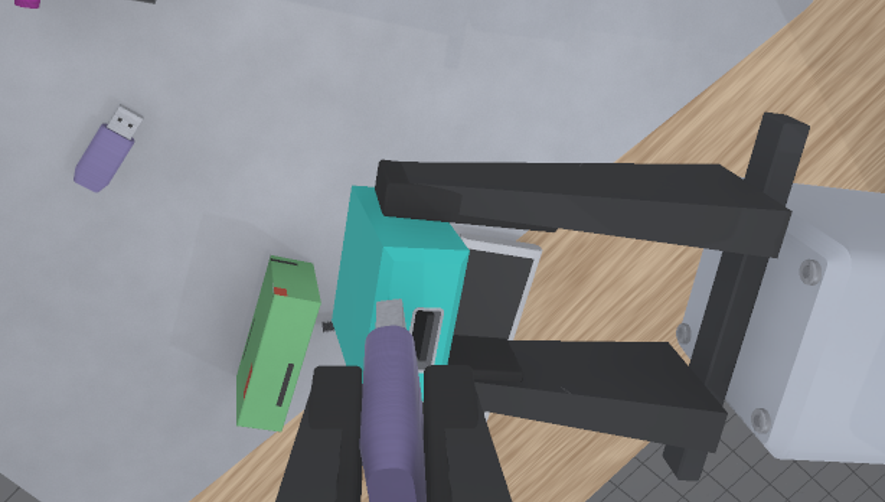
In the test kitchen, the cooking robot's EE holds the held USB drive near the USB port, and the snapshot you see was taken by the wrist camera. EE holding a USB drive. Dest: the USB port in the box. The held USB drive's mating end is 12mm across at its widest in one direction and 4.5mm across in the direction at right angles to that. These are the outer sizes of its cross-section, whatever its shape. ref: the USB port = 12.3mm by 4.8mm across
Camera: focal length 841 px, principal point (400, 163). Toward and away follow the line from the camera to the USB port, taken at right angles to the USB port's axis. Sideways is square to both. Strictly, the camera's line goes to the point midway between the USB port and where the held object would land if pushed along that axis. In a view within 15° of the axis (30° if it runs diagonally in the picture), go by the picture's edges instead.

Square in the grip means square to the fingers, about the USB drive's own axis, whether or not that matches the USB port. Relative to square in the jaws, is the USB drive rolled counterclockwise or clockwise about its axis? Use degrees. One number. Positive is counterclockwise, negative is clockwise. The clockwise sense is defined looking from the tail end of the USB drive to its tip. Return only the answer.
7

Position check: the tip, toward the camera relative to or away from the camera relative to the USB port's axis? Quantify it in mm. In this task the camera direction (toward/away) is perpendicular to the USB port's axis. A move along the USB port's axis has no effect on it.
toward, 6 mm

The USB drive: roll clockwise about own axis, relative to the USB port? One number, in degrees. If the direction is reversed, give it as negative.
-17

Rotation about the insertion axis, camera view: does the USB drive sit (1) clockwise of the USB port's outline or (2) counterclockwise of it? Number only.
2

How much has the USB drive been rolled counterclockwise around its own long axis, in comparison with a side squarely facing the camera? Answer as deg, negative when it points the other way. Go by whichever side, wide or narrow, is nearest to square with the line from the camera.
7

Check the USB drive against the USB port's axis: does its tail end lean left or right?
left

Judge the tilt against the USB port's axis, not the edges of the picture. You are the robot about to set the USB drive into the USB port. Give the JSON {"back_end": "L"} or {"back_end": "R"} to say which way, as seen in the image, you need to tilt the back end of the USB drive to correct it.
{"back_end": "R"}

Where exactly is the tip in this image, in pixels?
(393, 329)

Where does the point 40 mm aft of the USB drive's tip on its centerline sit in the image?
(394, 492)

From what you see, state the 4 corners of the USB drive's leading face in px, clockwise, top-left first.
(376, 300), (401, 297), (410, 356), (385, 359)

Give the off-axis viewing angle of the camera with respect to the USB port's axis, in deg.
35°

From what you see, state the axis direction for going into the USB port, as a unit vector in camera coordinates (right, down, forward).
[-0.24, -0.33, 0.91]

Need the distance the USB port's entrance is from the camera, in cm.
15.6 cm

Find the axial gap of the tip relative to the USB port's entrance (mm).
2 mm

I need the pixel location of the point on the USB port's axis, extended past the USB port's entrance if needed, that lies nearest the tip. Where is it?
(425, 345)

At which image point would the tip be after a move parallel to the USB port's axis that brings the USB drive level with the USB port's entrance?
(391, 323)
